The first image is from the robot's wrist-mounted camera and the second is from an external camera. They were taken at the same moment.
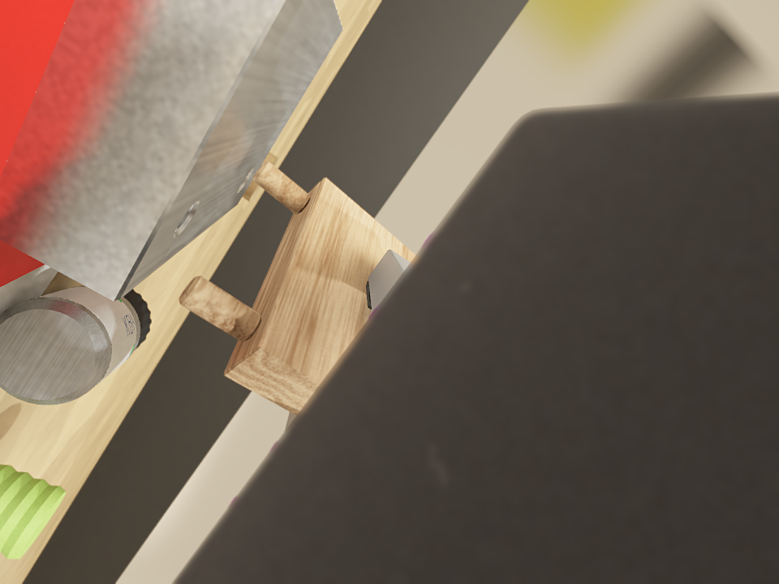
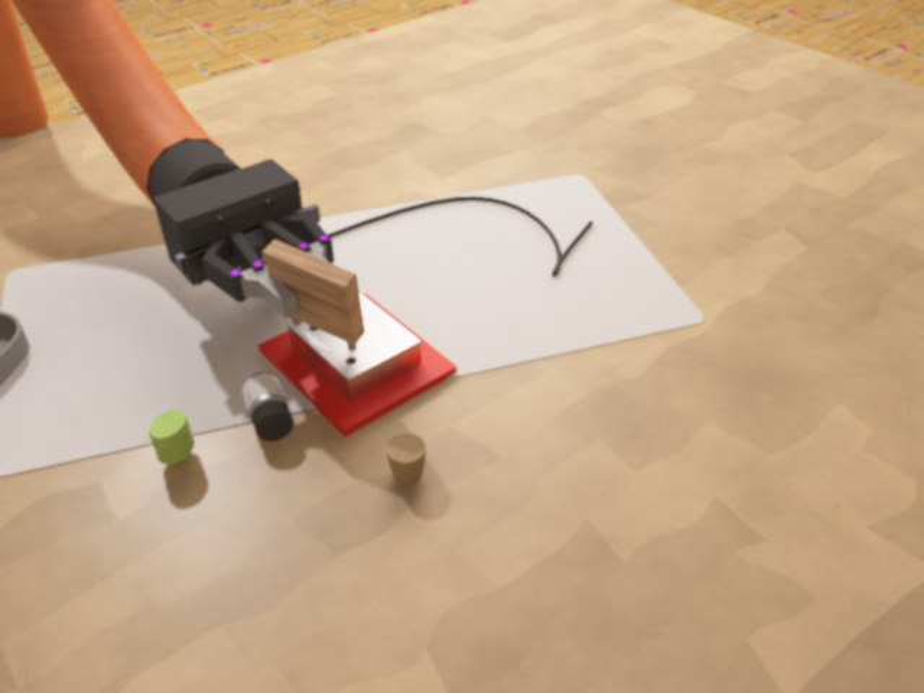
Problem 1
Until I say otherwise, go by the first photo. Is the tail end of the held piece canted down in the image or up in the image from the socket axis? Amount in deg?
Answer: down, 4°
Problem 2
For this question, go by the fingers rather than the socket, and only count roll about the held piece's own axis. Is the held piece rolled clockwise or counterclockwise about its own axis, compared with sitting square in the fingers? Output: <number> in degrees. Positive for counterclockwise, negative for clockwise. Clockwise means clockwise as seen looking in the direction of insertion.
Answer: 24
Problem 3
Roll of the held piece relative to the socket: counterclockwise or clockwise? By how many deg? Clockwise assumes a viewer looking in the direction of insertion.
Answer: counterclockwise, 21°
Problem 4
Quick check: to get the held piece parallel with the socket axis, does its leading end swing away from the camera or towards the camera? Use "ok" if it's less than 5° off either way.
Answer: away
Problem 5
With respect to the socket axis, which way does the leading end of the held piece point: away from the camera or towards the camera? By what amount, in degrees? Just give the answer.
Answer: towards, 11°
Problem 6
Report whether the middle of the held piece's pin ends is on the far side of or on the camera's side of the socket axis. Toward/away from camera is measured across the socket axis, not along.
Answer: camera's side
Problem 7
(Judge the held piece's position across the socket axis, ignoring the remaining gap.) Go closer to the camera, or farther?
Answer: Farther.
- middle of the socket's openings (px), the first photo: (222, 196)
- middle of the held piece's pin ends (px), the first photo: (229, 219)
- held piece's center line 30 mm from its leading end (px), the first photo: (337, 298)
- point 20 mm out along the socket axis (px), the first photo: (300, 246)
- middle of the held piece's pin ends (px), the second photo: (324, 335)
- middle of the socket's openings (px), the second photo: (332, 343)
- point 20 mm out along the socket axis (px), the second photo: (328, 319)
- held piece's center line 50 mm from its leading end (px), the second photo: (313, 284)
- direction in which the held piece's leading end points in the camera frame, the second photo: [0.01, 0.61, 0.79]
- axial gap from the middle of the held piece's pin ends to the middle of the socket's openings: 4.3 mm
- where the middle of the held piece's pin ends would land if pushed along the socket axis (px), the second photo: (325, 340)
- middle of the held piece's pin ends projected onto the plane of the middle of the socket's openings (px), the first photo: (210, 207)
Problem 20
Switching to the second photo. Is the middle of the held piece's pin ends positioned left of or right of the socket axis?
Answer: left
